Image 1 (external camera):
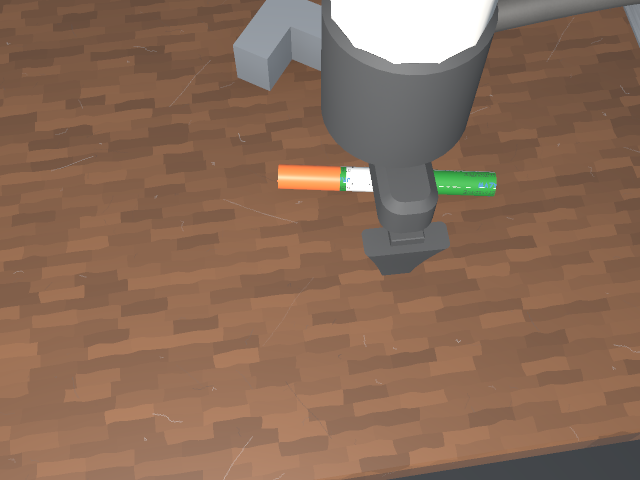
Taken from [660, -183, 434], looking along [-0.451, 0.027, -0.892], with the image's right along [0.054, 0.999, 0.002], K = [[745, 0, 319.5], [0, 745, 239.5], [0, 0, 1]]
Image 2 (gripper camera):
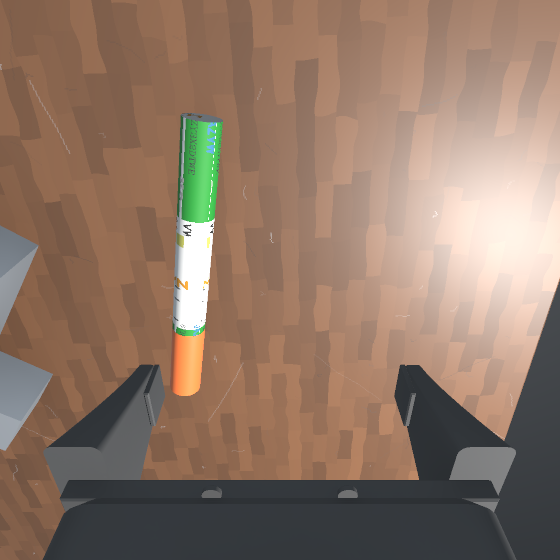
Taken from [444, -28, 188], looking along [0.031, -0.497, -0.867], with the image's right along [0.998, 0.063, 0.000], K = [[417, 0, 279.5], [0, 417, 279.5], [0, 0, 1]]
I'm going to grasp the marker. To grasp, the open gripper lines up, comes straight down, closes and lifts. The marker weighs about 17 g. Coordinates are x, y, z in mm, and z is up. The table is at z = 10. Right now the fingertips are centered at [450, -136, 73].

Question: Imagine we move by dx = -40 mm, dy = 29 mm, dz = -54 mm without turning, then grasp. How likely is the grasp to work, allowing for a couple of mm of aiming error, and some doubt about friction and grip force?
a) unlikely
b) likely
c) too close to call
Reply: c
